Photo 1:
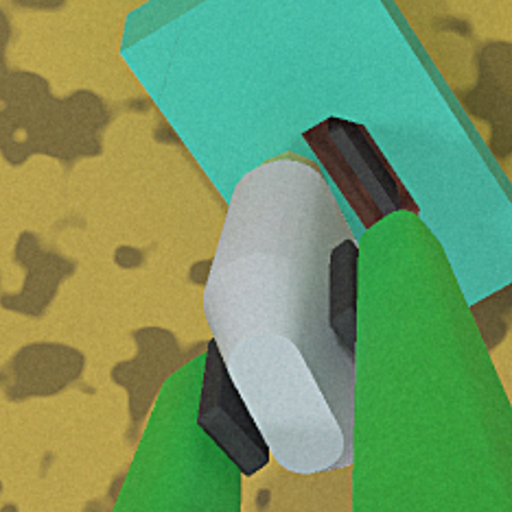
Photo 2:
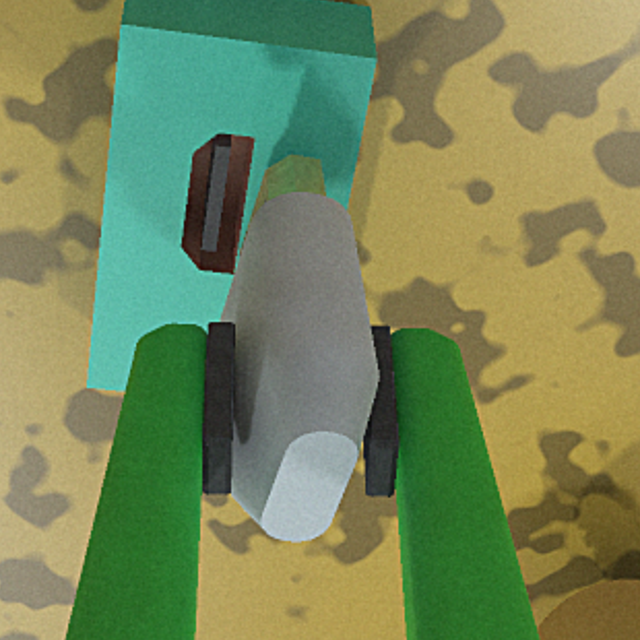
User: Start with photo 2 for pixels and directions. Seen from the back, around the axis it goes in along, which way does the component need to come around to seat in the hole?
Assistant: Counterclockwise
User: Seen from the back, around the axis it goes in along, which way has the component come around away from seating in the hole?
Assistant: Clockwise
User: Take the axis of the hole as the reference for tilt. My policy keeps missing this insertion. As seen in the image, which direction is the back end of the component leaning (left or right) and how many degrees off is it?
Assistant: Right, 4 degrees
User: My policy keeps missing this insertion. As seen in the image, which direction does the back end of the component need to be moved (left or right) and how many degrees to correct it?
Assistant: Left, 4 degrees
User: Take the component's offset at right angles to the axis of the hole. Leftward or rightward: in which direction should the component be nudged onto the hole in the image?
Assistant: Leftward
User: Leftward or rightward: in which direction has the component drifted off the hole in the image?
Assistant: Rightward
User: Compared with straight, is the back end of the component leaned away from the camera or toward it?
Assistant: Away from the camera
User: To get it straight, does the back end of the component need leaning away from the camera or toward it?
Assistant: Toward the camera
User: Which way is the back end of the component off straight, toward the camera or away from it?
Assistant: Away from the camera, by 5°.
